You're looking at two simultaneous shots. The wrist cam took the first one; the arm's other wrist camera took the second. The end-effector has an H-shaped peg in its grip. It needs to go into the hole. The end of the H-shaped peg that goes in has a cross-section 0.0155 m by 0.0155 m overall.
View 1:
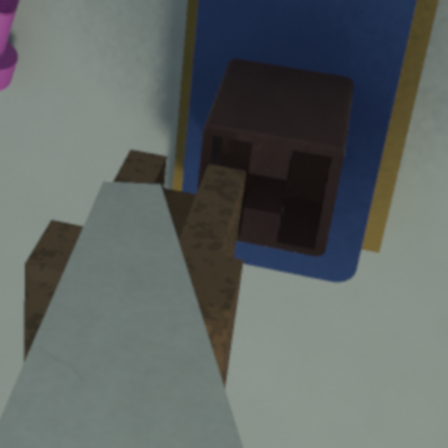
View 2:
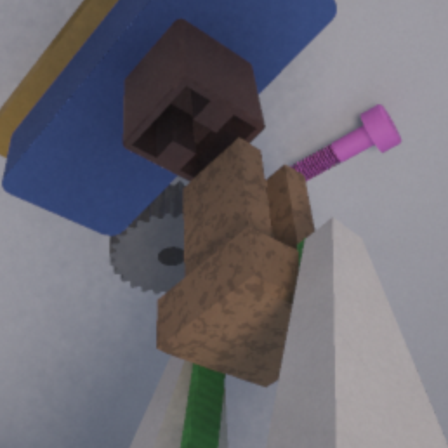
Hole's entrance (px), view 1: [265, 193]
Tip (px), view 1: [182, 209]
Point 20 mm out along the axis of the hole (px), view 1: [241, 289]
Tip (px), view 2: [244, 181]
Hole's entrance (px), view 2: [194, 136]
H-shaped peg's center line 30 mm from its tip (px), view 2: [259, 328]
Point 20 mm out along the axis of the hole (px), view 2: [202, 217]
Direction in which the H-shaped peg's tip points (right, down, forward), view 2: [-0.10, -0.69, 0.71]
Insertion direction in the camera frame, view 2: [-0.14, -0.65, 0.75]
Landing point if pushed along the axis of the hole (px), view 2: [240, 159]
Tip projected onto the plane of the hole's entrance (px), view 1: [191, 183]
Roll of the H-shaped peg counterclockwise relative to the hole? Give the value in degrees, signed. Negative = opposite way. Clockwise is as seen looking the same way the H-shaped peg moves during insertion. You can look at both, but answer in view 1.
0
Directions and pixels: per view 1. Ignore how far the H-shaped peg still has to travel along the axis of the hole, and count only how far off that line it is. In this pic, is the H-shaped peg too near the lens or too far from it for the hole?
Too far
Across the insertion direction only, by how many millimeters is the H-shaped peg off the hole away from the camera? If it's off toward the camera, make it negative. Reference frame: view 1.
+2 mm
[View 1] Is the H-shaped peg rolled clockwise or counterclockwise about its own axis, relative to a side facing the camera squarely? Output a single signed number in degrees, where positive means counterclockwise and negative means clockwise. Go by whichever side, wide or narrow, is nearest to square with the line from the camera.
13
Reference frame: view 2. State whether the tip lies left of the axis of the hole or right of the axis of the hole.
Right
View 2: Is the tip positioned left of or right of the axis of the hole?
Right
